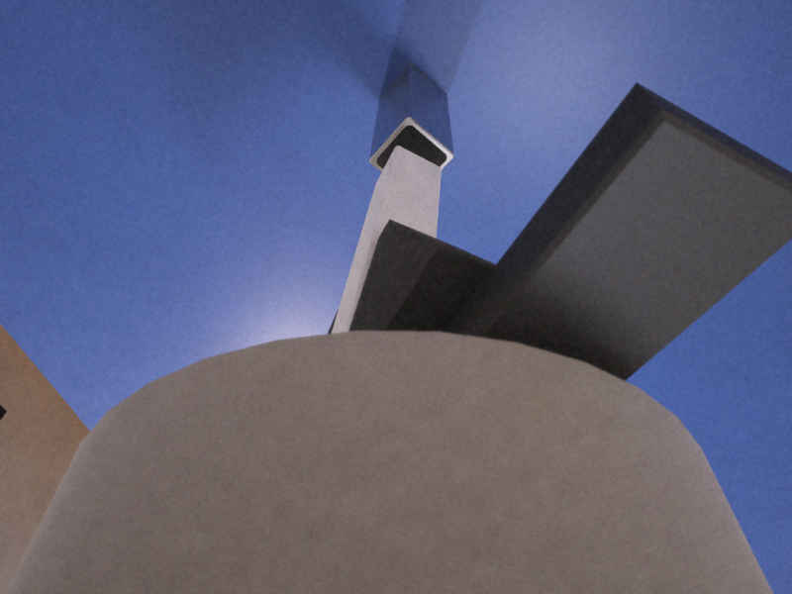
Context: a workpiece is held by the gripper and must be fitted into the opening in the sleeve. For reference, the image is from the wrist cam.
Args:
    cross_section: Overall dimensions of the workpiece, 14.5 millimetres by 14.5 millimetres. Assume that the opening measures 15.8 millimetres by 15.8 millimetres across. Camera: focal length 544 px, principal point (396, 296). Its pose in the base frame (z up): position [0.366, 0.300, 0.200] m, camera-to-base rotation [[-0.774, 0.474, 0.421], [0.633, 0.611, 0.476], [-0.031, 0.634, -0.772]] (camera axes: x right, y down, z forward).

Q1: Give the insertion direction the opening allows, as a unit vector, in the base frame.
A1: [0.00, 0.00, -1.00]
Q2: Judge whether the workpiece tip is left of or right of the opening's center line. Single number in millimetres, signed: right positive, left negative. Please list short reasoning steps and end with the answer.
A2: Tip at (408, 176), opening at (411, 159)
Gap along the axis ≈ 8.3 mm
Pushed straight in, it lands at (408, 163)
Its miss has a component of 2.9 px left
Scale that way ≈ 3.37 px/mm
Offset = 2.9 / 3.37 = 0.9 mm
=> -0.9
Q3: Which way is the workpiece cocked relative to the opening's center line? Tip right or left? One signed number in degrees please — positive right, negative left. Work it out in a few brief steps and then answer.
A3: Tip at (408, 176)
20 mm back along its center line: (401, 209)
If it were straight, that would be at (407, 212)
The difference has a component of 5.1 px left
At about 3.9 px/mm, that's 5.1 / 3.9 = 1.3 mm
Its rear end leans asin(1.3 / 20) = 4° that way, so its tip points right
=> 4
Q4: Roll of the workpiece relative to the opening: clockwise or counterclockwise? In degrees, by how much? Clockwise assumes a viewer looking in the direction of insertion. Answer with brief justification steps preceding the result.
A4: Across its tip, its midline runs from (387, 166) to (428, 187)
Matched to the opening, that would run from (390, 162) to (424, 191)
So it's rolled about 14° counterclockwise
=> Counterclockwise, 14 deg
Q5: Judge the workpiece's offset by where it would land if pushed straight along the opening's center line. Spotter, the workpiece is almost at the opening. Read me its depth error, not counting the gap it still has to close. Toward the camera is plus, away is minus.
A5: -1.4 mm
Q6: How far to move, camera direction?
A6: 1.4 mm toward the camera.
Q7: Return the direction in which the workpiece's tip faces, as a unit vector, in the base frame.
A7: [-0.02, 0.08, -1.00]
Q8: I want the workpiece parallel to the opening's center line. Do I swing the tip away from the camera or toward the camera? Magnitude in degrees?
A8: Toward, 3 deg
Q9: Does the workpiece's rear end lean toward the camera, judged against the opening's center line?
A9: Yes
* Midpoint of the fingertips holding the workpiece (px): (391, 278)
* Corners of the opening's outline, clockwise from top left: (409, 122), (449, 157), (413, 193), (373, 161)
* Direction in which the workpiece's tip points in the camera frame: [0.10, -0.59, 0.80]
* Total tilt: 5 deg
